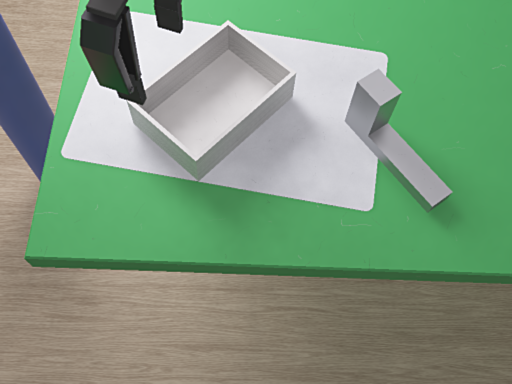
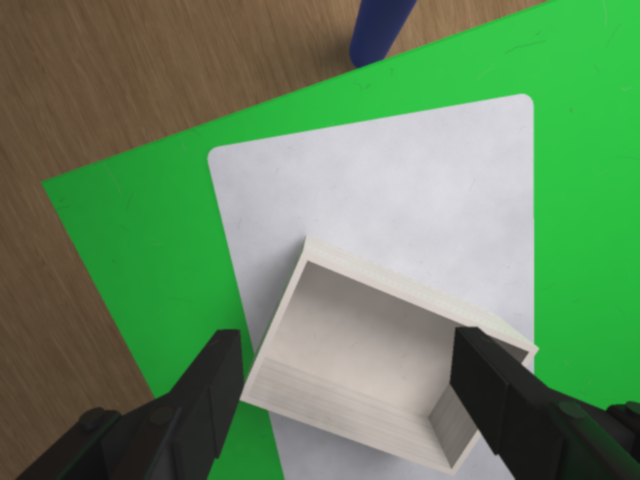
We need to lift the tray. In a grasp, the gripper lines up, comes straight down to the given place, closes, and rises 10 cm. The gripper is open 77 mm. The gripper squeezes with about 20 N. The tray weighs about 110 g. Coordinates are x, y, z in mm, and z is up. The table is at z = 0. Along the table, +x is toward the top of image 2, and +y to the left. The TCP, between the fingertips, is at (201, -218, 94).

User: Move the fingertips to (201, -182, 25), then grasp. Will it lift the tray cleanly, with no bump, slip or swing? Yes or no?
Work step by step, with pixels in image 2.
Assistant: Open fingertips: (213, 287) and (341, 286)
Their height above the table: 25 mm
Way in: a finger hits the tray at (351, 278).
Answer: No
